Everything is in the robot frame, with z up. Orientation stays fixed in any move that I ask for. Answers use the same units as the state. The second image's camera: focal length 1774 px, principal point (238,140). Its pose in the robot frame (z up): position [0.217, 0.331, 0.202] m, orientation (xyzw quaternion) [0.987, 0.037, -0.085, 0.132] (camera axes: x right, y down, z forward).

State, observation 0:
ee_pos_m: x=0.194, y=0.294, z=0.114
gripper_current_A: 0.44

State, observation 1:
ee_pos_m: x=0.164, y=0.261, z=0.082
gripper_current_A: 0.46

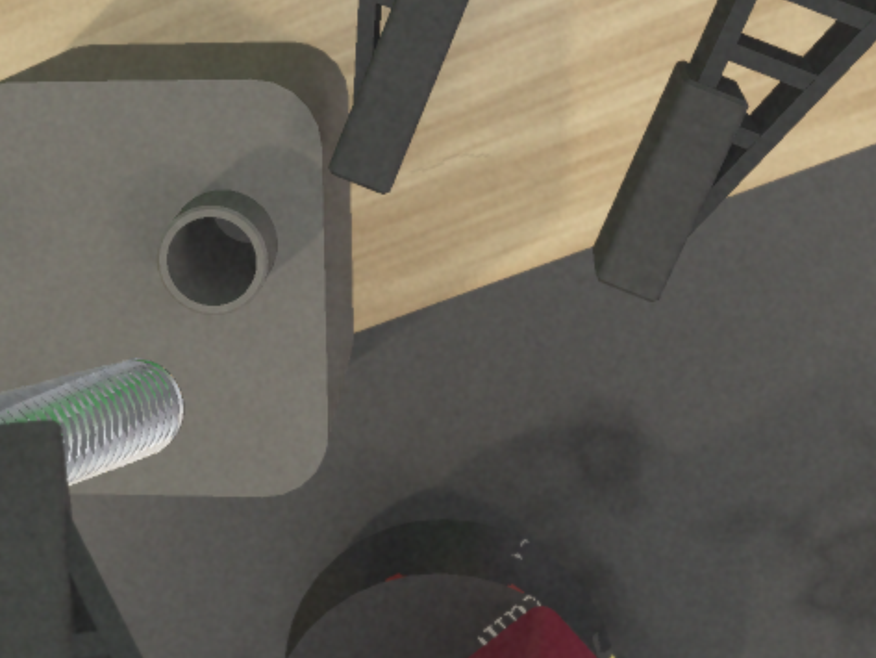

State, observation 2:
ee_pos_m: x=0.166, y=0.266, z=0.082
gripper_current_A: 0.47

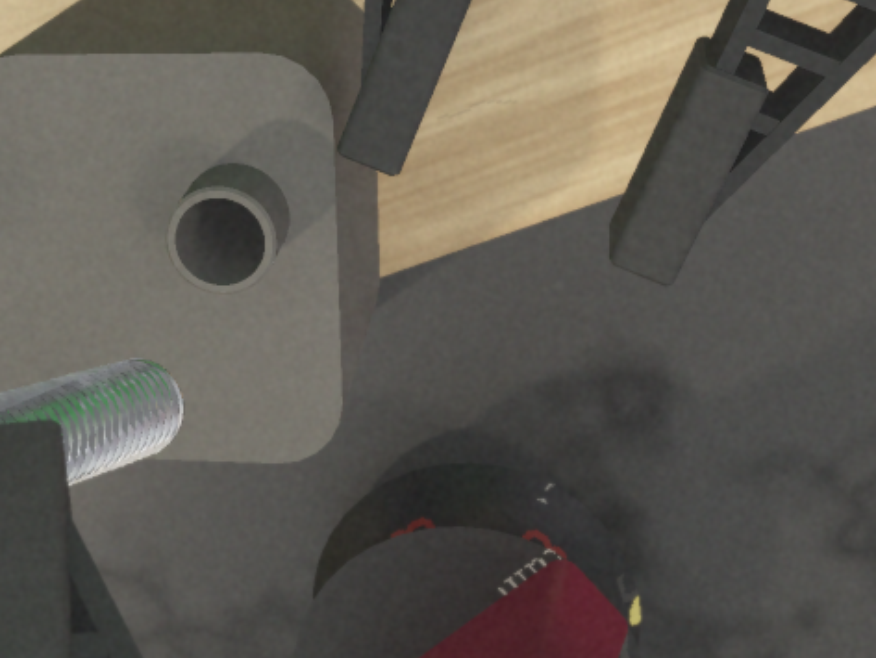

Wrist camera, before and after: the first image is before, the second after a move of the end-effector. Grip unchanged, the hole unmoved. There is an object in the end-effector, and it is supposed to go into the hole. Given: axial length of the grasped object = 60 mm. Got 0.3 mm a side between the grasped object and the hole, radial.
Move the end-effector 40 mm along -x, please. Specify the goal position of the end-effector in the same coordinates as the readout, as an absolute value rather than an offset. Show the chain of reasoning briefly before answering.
Now at x=0.166, y=0.266, z=0.082
Move by x=-0.040, y=0.000, z=0.000
x: 0.166 - 0.040 = 0.126
y: 0.266 + 0.000 = 0.266
z: 0.082 + 0.000 = 0.082
=> x=0.126, y=0.266, z=0.082
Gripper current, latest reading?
0.47 A
